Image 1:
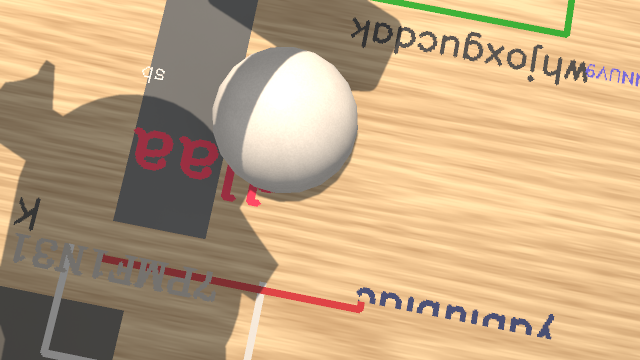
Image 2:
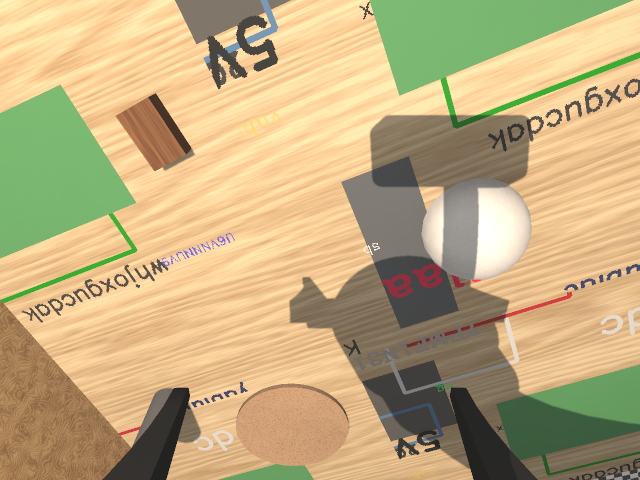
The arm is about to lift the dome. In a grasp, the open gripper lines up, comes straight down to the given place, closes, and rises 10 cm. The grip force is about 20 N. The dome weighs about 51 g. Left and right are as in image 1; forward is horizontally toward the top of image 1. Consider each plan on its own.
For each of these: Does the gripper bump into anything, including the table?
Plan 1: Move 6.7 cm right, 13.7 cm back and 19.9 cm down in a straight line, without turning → Yes
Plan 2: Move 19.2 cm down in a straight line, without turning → Yes
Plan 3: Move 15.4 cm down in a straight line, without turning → No
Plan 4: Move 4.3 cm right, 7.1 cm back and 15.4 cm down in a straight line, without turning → Yes
